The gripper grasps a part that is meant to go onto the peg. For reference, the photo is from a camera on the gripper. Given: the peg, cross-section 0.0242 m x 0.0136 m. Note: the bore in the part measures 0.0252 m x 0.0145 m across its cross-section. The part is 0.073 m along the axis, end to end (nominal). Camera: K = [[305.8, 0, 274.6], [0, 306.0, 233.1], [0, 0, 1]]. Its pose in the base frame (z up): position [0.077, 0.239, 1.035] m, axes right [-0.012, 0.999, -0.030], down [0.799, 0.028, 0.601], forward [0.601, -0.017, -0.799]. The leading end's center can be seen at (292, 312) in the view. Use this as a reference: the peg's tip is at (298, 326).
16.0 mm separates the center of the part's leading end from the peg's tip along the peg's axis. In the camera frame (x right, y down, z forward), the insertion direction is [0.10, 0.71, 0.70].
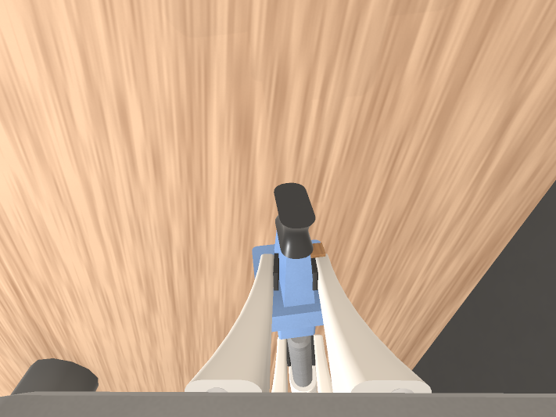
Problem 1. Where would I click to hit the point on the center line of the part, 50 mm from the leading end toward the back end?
(293, 247)

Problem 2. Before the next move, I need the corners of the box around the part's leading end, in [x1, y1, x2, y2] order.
[272, 288, 315, 340]

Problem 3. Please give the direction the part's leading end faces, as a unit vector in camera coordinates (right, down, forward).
[0.03, 0.73, 0.68]

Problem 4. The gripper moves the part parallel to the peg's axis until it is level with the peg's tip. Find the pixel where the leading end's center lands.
(294, 327)

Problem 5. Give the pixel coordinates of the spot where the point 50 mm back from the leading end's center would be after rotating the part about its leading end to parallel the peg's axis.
(285, 249)

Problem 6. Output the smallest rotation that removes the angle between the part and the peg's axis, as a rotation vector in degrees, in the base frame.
[0, 2, 4]

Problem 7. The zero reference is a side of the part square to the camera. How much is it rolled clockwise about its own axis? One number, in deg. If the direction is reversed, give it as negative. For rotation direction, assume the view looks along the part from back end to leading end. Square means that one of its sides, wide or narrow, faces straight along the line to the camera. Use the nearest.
-10

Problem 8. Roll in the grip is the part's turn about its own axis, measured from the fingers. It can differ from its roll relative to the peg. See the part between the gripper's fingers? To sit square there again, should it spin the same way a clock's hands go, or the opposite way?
It should spin the same way as a clock's hands, by 8°.

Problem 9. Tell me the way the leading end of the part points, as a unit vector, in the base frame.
[0.99, 0.04, -0.10]

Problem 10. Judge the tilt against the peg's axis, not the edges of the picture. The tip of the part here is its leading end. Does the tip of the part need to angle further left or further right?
Further right

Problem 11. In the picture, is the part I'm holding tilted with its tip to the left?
Yes

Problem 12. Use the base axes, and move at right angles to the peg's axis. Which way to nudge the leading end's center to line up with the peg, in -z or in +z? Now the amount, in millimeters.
-z, 0.5 mm

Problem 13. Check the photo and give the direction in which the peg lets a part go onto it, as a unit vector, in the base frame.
[0.99, 0.11, -0.13]

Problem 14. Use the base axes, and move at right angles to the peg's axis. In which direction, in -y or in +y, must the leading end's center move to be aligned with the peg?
+y

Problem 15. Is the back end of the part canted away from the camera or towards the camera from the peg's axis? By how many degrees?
away, 1°

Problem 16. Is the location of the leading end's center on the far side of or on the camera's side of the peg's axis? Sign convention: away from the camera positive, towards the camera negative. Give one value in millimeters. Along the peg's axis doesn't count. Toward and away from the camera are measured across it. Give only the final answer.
-0.3

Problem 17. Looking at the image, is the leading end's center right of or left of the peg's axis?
left

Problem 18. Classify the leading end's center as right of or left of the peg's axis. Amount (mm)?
left, 2.4 mm

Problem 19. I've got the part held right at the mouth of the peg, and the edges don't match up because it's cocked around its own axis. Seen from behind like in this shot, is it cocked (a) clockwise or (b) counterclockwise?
b

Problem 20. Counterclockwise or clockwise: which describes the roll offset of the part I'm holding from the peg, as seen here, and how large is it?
Counterclockwise, 8°.
